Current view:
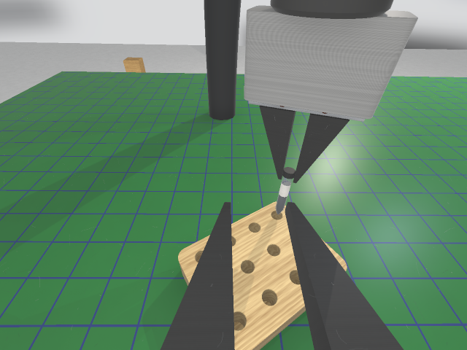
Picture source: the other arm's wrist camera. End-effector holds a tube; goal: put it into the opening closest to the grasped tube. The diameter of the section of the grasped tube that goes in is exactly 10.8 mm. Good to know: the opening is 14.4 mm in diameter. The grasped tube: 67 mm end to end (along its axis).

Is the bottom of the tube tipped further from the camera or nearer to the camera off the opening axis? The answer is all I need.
nearer
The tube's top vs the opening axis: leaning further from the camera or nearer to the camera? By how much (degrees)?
6.6 deg further
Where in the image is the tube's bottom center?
(278, 214)
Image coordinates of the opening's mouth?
(276, 215)
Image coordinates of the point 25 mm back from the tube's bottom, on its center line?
(282, 199)
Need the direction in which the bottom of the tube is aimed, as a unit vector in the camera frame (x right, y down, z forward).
[-0.08, 0.82, 0.57]
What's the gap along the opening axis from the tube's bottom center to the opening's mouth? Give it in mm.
2 mm
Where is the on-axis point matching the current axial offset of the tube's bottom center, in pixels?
(277, 213)
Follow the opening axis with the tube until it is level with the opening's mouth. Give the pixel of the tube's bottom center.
(277, 215)
